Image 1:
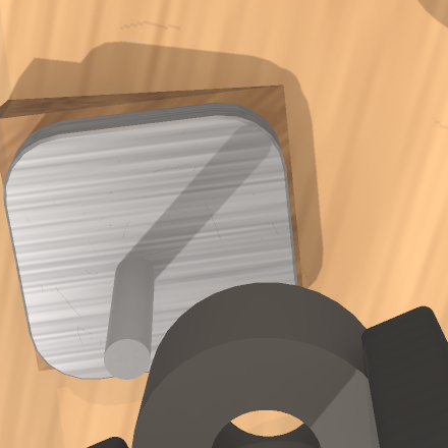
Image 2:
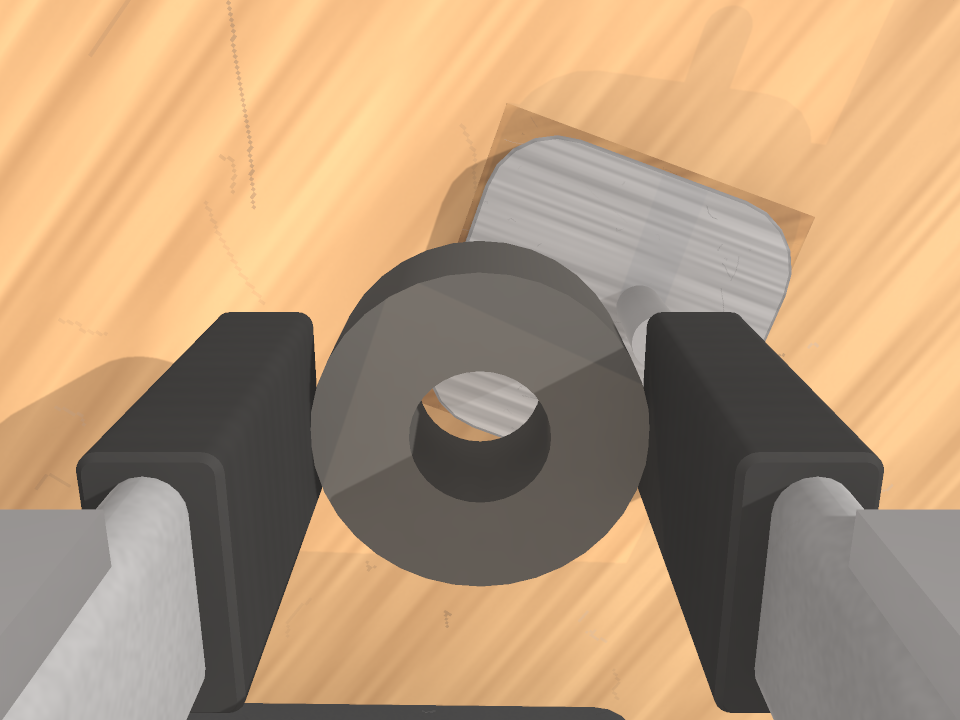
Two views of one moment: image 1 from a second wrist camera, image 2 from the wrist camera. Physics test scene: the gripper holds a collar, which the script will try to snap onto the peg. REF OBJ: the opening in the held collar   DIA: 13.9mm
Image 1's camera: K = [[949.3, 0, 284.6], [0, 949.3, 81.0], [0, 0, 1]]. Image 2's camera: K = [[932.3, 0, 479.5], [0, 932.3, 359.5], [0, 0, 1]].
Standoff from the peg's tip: 25 mm

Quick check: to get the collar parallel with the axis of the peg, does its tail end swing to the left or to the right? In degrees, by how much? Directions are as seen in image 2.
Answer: 4° left

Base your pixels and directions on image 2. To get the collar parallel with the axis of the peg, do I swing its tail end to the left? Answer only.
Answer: Yes
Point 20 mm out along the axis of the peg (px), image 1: [120, 437]
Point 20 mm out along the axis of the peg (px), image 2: [680, 377]
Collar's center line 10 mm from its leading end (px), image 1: [266, 434]

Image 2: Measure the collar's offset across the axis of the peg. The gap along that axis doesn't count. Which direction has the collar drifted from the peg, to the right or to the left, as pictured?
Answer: It has drifted to the left.
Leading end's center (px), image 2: [480, 384]
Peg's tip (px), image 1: [127, 359]
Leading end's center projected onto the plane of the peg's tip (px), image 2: [492, 340]

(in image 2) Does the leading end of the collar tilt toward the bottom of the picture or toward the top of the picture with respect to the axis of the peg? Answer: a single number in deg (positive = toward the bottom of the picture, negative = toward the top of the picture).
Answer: -6
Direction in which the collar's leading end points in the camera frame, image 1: [0.00, -0.23, 0.97]
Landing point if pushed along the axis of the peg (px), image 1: [254, 299]
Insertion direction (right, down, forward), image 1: [-0.11, -0.29, 0.95]

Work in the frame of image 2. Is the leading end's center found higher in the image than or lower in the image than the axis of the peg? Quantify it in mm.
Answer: 0 mm
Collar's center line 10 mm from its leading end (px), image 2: [480, 417]
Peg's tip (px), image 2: [659, 343]
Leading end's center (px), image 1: [268, 391]
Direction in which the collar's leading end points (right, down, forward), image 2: [0.00, -0.32, 0.95]
